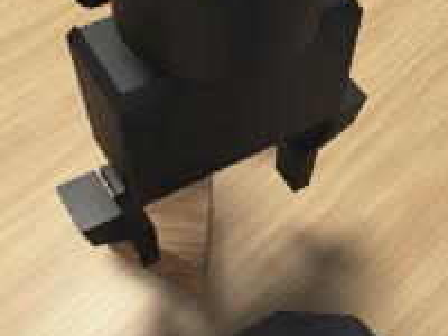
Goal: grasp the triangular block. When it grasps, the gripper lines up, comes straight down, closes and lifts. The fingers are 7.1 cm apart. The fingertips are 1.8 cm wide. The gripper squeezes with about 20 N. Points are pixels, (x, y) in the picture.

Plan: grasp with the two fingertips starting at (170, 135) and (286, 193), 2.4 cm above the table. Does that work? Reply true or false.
false
